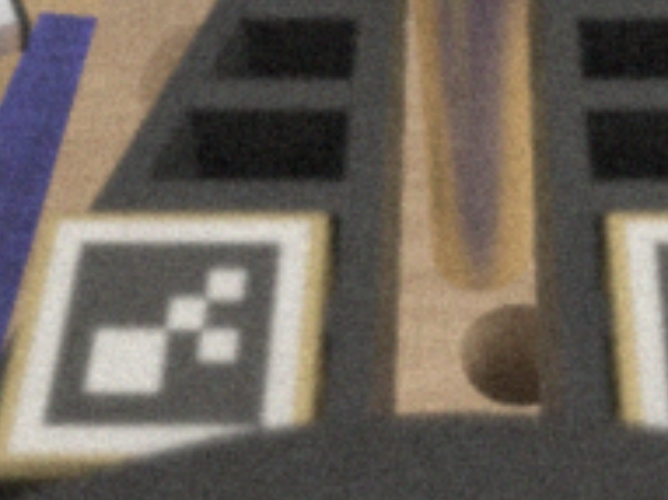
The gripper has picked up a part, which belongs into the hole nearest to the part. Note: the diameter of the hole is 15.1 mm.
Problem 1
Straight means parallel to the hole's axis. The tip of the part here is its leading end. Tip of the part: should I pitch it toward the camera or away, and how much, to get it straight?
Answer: Toward, 2.0°
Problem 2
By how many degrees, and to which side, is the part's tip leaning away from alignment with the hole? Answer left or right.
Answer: 1.5 degrees, right
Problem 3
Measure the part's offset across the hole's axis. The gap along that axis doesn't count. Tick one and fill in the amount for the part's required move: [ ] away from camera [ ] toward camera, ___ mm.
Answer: Away from camera, 3 mm
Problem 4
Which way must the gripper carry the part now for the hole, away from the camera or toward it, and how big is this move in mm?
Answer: Away from the camera, 3 mm.
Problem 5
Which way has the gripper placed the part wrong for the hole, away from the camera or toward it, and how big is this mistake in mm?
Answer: Toward the camera, 3 mm.
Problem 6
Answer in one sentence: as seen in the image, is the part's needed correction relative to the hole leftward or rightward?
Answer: Its needed correction is rightward.
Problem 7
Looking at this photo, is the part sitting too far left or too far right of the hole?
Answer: It's sitting too far left.
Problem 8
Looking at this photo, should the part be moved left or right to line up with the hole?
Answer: It should be moved right.
